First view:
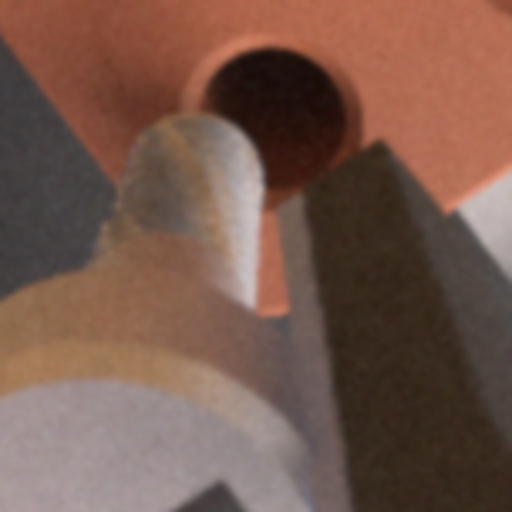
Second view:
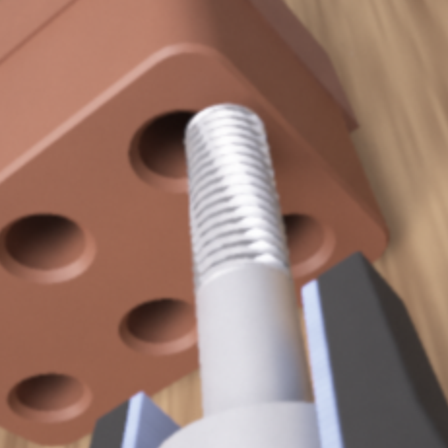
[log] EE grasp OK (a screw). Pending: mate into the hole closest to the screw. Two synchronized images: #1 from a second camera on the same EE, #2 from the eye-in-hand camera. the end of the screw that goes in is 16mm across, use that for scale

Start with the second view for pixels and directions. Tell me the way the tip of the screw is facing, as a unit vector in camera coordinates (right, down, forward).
[-0.09, -0.66, 0.75]
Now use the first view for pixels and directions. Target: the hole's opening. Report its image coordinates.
(270, 124)
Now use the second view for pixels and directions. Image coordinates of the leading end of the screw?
(225, 134)
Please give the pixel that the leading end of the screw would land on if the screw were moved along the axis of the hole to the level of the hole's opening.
(223, 125)
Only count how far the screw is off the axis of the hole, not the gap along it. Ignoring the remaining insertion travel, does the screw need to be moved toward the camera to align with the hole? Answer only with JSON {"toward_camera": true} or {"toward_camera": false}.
{"toward_camera": false}
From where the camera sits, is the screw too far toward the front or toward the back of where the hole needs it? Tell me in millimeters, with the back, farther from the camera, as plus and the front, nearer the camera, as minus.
-4.9 mm
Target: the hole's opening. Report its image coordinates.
(181, 152)
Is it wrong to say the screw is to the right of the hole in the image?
No
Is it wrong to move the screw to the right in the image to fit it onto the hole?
Yes
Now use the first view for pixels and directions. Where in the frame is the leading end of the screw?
(194, 176)
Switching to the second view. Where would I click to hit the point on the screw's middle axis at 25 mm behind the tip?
(237, 228)
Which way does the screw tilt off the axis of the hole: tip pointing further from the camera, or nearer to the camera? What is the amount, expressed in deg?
2° nearer
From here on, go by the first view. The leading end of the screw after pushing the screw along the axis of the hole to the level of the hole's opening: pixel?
(197, 168)
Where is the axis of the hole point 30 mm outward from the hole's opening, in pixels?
(250, 223)
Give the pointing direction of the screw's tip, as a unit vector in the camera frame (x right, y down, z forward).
[0.09, -0.16, 0.98]
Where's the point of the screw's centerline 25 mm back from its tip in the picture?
(176, 256)
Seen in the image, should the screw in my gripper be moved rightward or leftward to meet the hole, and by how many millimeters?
Rightward, 6.9 mm
